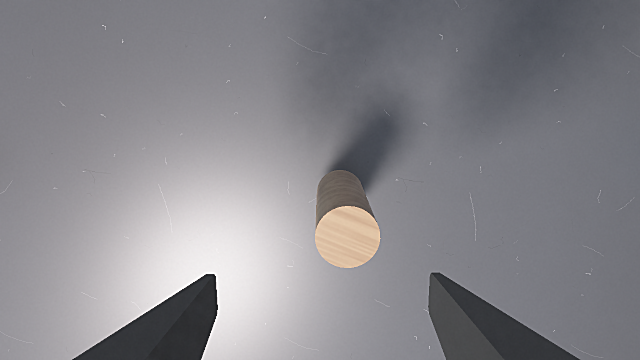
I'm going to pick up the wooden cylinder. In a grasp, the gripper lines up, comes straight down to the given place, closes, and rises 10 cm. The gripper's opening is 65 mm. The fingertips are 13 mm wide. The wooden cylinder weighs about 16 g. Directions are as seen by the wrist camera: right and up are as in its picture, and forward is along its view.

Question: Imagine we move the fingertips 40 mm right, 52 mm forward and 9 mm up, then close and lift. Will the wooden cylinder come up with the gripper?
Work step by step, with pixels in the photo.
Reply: Open fingertips: [340, 239] and [492, 238]
Their height above the table: 34 mm
Way in: a finger hits the wooden cylinder at [339, 255].
Answer: No

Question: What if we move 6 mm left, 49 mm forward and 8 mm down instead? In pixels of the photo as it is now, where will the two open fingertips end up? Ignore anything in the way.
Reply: [229, 281] and [383, 280]

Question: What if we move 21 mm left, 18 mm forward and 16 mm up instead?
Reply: [169, 232] and [355, 231]

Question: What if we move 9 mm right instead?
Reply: [246, 292] and [458, 291]

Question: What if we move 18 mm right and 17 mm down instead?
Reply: [275, 348] and [487, 347]

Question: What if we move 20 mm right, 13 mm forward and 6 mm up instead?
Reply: [285, 263] and [479, 262]

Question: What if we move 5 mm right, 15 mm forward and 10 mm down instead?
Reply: [242, 310] and [432, 309]
